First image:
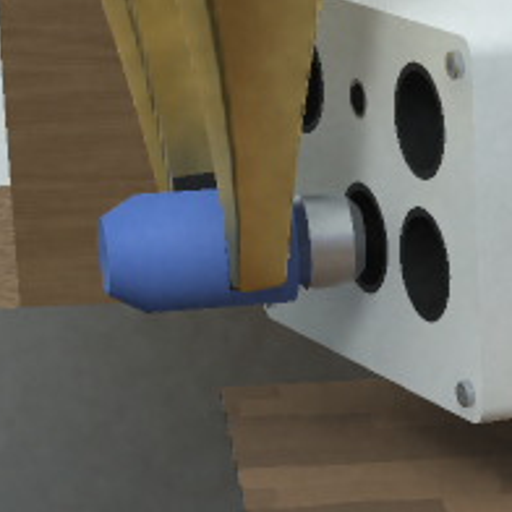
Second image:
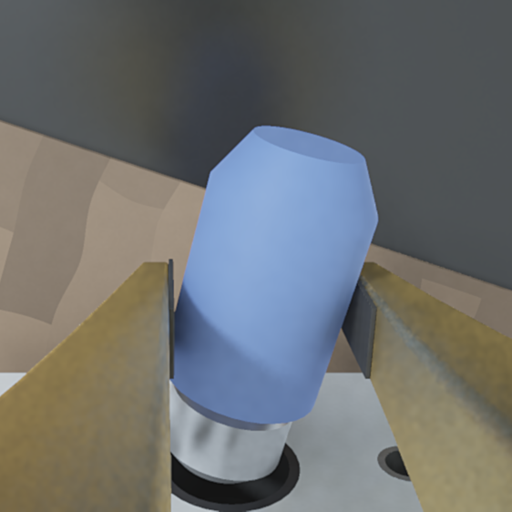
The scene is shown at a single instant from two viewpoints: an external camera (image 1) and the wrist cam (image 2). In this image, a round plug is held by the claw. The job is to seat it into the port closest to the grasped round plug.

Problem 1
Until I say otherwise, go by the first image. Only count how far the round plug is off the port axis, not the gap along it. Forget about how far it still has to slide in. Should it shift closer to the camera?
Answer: No

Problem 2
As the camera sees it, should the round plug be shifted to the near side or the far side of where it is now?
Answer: the far side

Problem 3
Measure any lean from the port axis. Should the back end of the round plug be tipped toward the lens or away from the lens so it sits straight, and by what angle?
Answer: Toward the lens, 13°

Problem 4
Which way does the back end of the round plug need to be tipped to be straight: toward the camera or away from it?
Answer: The back end needs to be tipped toward the camera.

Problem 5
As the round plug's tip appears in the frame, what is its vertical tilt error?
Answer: Tip tilted down

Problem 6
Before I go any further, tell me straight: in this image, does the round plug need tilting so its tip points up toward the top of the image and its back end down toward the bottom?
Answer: Yes

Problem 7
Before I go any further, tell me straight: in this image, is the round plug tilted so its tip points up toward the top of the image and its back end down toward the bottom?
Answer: No
